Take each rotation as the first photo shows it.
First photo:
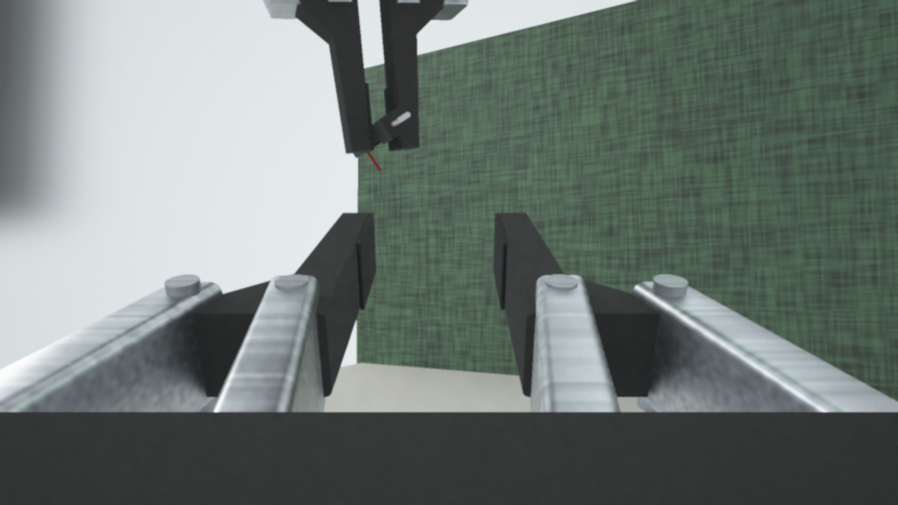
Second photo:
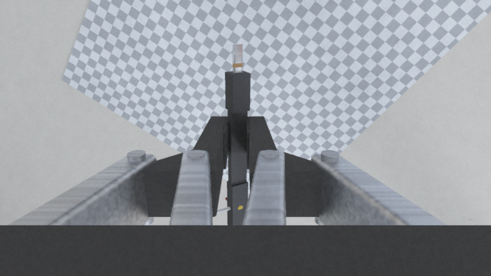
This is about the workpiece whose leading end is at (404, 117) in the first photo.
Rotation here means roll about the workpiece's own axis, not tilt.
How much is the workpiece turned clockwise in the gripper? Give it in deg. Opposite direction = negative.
-29
